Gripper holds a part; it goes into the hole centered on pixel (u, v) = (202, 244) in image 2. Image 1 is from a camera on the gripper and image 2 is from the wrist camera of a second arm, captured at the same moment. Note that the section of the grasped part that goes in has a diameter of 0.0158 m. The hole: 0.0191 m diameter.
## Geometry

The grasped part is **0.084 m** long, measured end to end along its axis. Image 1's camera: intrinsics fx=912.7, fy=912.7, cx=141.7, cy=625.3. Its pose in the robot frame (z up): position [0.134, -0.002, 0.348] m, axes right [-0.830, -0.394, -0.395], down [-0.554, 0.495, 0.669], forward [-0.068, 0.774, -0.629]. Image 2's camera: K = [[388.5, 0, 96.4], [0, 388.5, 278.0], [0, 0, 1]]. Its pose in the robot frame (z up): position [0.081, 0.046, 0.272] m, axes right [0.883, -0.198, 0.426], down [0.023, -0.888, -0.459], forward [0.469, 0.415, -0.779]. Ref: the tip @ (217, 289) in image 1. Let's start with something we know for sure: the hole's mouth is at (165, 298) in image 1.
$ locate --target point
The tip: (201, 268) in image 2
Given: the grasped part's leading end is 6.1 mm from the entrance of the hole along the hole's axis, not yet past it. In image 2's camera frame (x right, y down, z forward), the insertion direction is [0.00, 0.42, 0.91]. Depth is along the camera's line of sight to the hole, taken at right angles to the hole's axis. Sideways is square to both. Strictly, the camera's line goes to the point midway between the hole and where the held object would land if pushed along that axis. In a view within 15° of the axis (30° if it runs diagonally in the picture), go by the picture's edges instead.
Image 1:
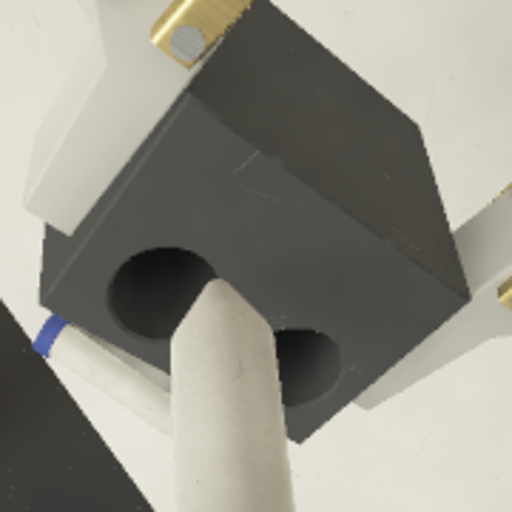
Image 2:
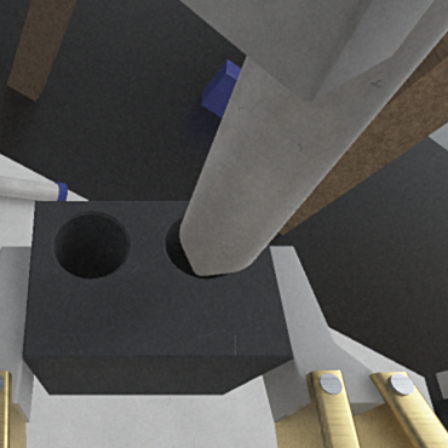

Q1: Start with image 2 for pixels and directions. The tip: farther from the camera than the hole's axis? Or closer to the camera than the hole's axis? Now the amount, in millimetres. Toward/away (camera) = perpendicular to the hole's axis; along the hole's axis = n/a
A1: 10 mm closer
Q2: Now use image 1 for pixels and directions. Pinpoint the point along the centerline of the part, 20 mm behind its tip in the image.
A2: (224, 373)
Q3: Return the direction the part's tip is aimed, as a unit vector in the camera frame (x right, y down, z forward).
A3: [0.00, -0.83, 0.55]
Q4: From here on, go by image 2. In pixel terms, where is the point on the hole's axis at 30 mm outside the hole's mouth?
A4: (242, 162)
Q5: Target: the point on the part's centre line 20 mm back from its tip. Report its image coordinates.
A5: (229, 220)
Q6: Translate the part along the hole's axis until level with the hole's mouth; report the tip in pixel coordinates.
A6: (195, 279)
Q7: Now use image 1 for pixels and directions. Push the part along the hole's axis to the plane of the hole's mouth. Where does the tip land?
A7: (215, 265)
